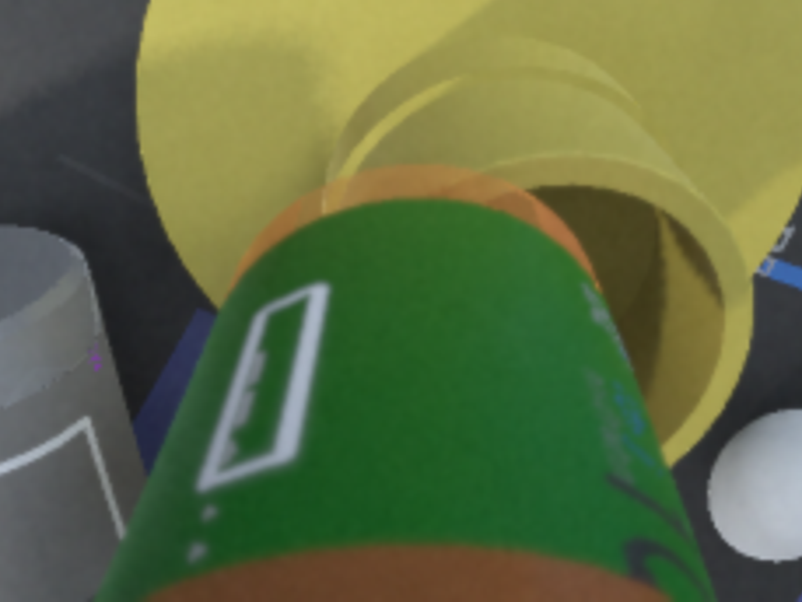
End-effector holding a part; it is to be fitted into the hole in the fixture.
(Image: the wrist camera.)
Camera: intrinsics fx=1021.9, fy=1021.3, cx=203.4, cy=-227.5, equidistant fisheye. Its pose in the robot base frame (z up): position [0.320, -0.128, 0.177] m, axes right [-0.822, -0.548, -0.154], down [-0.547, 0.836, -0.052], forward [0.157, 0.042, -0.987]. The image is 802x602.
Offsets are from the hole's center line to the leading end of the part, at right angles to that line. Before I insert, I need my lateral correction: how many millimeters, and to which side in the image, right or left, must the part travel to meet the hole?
14.9 mm, right
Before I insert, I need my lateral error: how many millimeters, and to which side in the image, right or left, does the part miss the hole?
14.9 mm, left
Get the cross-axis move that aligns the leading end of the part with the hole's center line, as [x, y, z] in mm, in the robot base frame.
[-16.7, -4.9, 0.0]
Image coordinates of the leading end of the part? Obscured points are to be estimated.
(411, 328)
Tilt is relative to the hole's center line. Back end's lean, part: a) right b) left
b
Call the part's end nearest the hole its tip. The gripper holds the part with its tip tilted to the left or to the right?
The tip is tilted to the right.
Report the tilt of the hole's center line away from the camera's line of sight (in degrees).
31 degrees
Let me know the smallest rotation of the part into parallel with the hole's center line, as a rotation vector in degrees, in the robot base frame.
[1, -2, 0]
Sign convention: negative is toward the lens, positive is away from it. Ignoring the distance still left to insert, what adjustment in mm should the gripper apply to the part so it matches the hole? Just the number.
9.1
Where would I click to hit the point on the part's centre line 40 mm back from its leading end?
(406, 535)
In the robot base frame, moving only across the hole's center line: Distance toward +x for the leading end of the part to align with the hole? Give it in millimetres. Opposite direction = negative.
-16.7
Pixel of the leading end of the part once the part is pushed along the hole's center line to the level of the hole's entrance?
(411, 324)
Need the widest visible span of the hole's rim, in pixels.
381 px
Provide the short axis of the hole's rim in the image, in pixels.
305 px
